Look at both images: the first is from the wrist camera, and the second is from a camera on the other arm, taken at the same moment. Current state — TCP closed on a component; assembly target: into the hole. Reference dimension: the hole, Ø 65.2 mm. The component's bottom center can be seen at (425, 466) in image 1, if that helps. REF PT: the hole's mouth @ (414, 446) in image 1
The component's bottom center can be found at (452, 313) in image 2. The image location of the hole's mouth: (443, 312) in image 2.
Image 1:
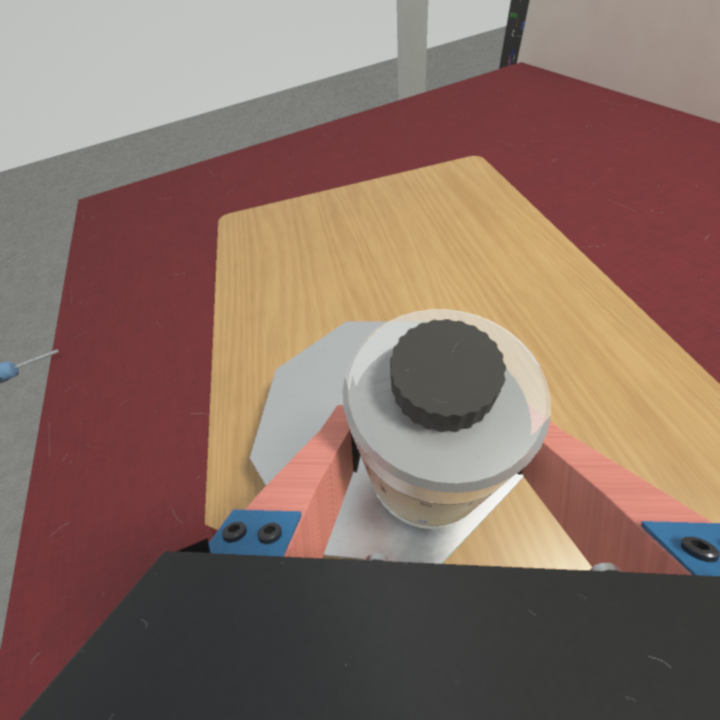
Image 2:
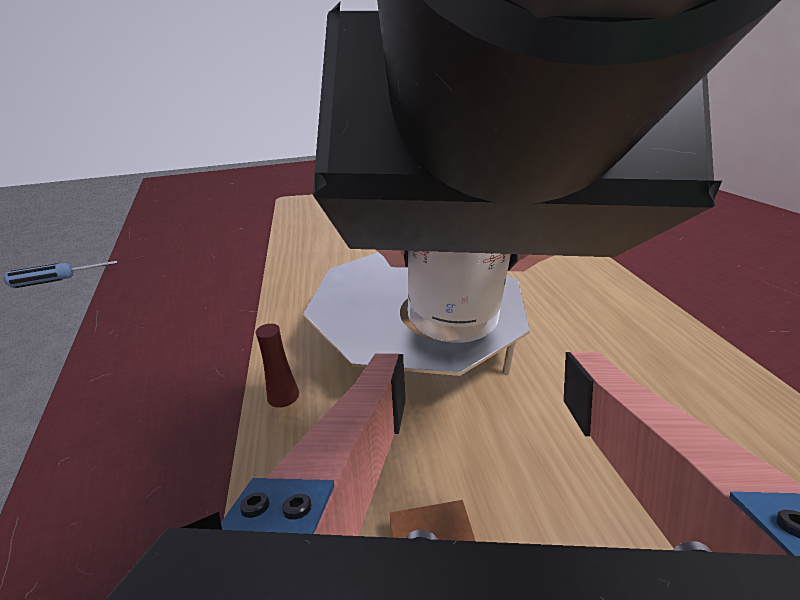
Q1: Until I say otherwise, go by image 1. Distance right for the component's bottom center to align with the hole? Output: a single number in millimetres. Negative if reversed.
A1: -7.5
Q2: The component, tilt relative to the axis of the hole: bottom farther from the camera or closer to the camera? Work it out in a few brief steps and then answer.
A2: If it were straight, the component would be seen about 18° from end-on
It's seen about 15° from end-on
Its back end leans 18 - 15 = 3° closer to the camera, so its bottom points farther from the camera
Final answer: Farther
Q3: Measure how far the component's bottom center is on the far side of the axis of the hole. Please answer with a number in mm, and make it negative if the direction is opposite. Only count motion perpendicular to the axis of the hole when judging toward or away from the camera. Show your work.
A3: Image 1: bottom at (425, 466), hole at (414, 446)
Image 2: bottom at (452, 313), hole at (443, 312)
Let g be the gap along the axis, d the offset away from image 1's camera, and s the offset to the right in image 1
s ≈ 7.5 mm
In image 1 it looks -10.4 mm out along the axis: 0.36 g + 0.93 d - 0.05 s = -10.4
In image 2 it looks -0.5 mm out along the axis: 0.82 g + 0.58 d - 0.05 s = -0.5
Solving: g = 10.3 mm, d = -14.8 mm
Final answer: -14.8
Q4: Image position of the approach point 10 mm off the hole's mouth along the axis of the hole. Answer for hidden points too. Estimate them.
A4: (414, 440)
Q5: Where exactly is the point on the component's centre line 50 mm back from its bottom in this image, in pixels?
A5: (431, 436)
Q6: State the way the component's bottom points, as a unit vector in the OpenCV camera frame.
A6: [0.12, 0.53, 0.84]
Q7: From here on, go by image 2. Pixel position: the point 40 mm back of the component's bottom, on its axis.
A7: (457, 264)
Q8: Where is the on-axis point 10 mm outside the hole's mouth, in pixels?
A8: (444, 301)
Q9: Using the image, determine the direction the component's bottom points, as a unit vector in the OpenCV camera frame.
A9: [0.01, 0.80, 0.60]
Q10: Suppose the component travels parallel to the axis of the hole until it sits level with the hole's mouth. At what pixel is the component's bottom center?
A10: (451, 325)
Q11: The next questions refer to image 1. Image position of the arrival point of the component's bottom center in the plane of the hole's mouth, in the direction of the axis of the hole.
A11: (424, 472)
